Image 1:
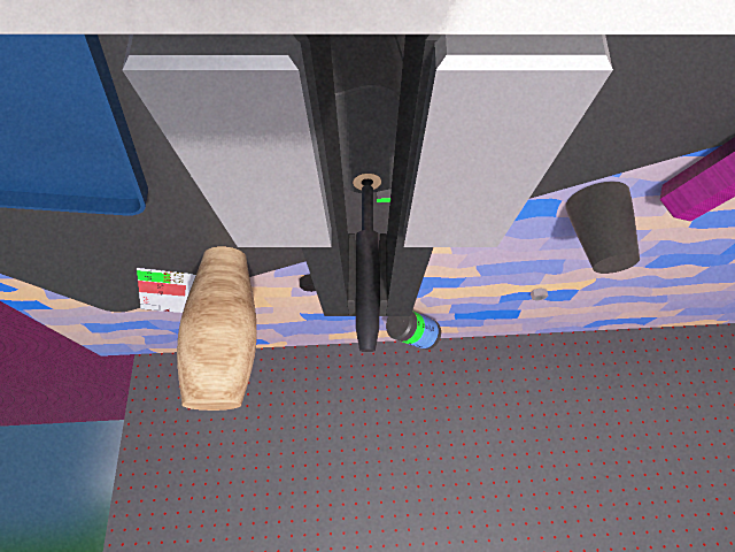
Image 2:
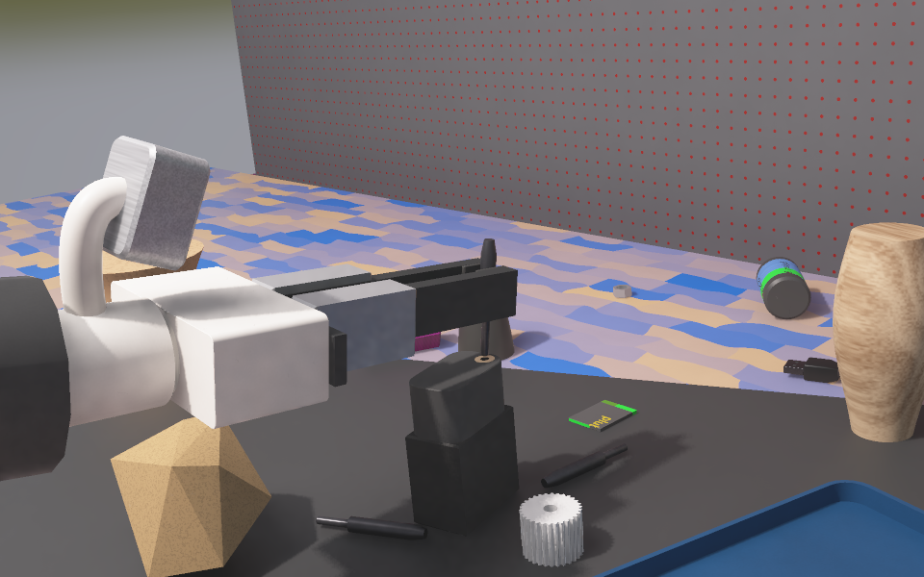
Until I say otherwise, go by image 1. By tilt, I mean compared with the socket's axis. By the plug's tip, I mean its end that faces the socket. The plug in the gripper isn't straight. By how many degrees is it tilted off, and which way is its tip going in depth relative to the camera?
6.3°, tip toward the camera
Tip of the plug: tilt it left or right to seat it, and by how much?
Left by 2.9°
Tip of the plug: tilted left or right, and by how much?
Right by 2.9°
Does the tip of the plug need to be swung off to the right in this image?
No.
